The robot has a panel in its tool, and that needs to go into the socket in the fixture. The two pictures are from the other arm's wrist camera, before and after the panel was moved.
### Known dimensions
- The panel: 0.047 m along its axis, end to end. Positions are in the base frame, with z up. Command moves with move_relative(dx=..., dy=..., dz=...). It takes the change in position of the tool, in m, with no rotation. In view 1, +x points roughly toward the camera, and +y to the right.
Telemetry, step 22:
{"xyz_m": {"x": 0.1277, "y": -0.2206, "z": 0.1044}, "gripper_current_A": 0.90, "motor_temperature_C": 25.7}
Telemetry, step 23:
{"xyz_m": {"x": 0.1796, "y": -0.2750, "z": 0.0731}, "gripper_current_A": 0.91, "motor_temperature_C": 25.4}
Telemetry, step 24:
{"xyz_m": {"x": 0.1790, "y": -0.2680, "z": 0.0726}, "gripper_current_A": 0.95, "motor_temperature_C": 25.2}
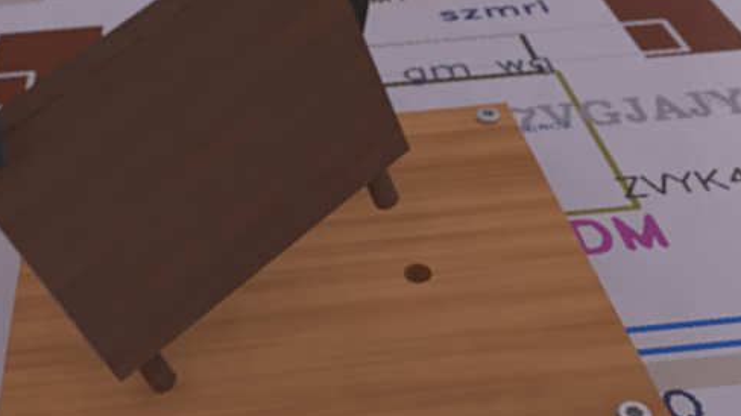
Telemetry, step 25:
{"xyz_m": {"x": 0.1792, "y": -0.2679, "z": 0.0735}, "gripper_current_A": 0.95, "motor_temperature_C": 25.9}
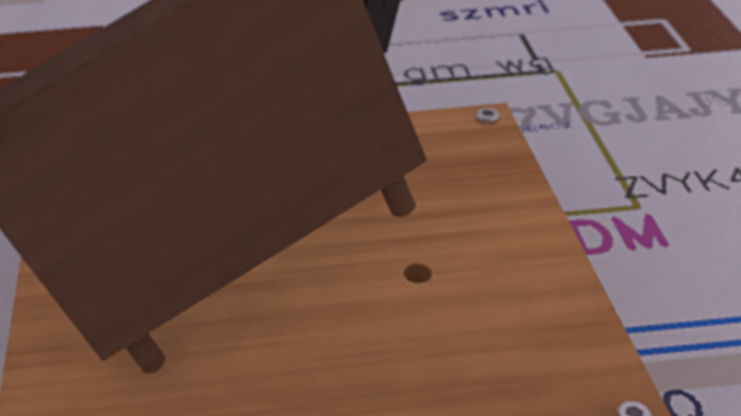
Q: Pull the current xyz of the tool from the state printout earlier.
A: {"x": 0.1792, "y": -0.2679, "z": 0.0735}
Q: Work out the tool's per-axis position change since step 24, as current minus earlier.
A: {"x": 0.0002, "y": 0.0001, "z": 0.0009}
